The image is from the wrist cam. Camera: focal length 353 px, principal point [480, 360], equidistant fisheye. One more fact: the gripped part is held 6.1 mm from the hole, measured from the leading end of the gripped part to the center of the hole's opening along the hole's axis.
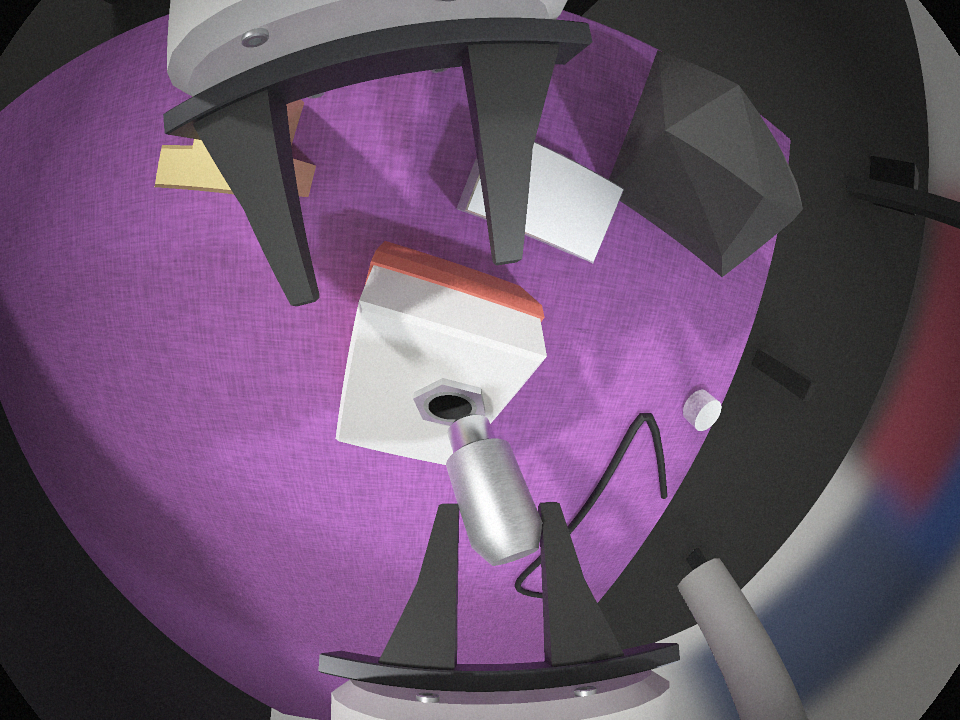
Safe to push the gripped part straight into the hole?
Not yet. Tilt the gripped part's back end 17.5° to the left, pivoting on its tip. Shift the gripped part 6 mm to the left. Then slide it straight in.
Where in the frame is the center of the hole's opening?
[450, 407]
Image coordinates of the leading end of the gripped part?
[466, 422]
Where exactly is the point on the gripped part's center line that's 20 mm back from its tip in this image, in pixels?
[484, 472]
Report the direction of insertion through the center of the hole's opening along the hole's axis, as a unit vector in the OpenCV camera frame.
[0.00, -0.74, 0.67]
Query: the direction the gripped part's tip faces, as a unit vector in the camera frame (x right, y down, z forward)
[-0.30, -0.71, 0.64]
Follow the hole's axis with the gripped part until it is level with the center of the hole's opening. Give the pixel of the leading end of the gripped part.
[466, 408]
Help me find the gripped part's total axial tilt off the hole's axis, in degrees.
17.6
